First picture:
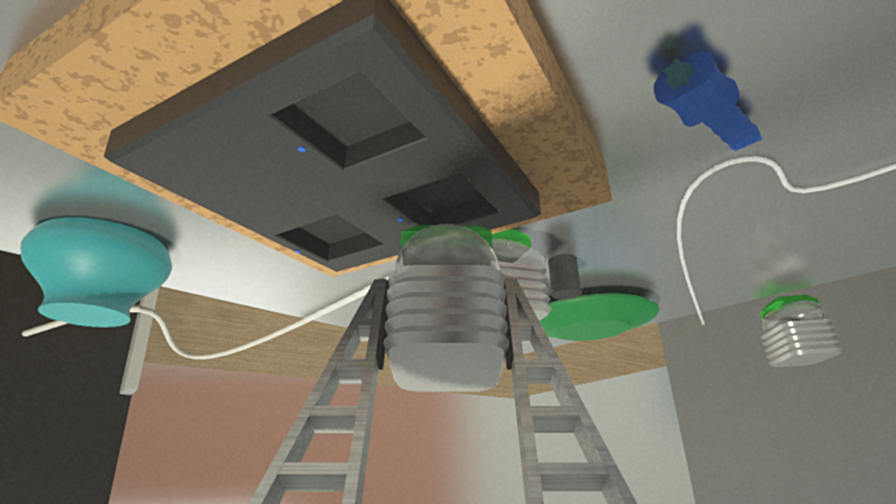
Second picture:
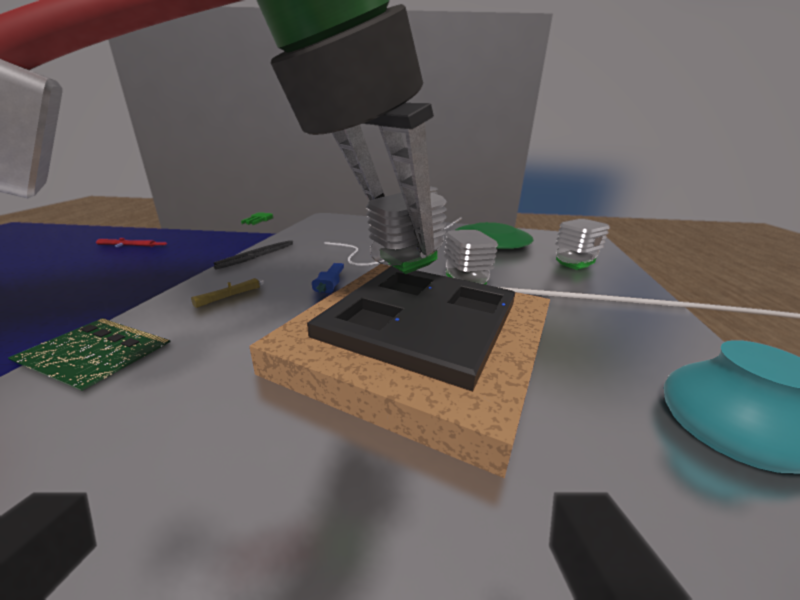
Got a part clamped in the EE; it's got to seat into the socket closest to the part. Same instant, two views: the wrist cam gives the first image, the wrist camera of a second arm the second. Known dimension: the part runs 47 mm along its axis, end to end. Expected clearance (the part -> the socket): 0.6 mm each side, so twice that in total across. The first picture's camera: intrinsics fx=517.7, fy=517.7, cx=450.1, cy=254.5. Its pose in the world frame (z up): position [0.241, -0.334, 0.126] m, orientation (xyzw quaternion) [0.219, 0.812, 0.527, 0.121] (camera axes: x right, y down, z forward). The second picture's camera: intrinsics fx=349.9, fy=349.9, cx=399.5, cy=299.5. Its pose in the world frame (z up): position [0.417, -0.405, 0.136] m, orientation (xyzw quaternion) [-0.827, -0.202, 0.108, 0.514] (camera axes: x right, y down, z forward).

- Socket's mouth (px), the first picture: [443, 205]
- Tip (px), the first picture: [447, 241]
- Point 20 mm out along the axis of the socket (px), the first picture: [444, 256]
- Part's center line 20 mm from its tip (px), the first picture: [446, 292]
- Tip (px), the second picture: [408, 264]
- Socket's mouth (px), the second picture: [406, 282]
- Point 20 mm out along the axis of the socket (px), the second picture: [407, 256]
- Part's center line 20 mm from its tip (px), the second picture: [407, 238]
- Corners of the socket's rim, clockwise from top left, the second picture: [378, 285], [397, 272], [433, 279], [417, 295]
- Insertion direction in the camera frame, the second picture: [-0.03, 0.89, 0.45]
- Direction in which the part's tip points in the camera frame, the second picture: [0.05, 0.84, 0.53]
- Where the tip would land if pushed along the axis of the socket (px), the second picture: [408, 281]
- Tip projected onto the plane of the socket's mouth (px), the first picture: [445, 208]
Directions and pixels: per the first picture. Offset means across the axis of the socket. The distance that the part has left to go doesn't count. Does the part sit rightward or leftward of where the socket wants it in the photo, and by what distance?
Rightward, 1.0 mm
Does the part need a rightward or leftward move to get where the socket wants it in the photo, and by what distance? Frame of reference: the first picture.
Leftward, 1.0 mm
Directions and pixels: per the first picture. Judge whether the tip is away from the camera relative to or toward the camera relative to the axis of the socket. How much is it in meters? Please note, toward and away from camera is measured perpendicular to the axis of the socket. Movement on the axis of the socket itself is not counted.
0.0020 m away
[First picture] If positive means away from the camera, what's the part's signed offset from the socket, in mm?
+2.0 mm
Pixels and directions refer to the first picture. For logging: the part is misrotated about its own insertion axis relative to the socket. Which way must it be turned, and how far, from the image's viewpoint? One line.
counterclockwise 29 degrees
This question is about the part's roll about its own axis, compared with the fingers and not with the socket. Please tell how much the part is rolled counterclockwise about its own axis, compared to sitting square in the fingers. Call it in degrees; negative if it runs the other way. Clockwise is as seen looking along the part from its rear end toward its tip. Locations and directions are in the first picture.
0
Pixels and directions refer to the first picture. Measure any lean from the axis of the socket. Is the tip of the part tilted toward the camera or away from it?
away
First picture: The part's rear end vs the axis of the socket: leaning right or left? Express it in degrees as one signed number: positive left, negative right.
2
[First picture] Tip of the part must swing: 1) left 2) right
1
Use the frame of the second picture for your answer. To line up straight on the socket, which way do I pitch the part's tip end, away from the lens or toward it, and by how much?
Toward the lens, 6°
